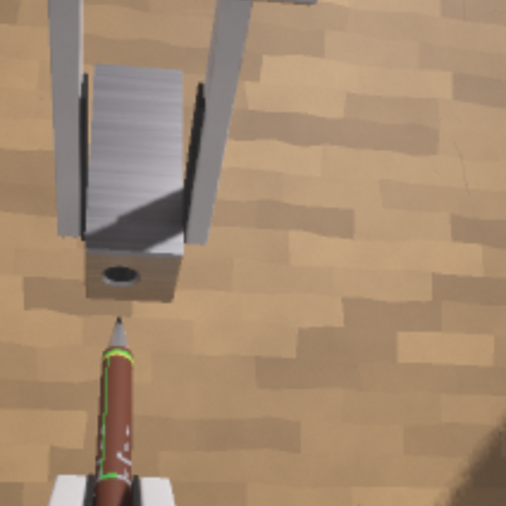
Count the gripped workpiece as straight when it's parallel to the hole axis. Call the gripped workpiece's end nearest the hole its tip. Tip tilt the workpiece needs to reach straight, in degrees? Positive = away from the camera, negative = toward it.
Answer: -25°
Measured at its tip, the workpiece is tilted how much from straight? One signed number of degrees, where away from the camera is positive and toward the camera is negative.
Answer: +25°
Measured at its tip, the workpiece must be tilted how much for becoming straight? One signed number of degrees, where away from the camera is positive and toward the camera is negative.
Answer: -25°
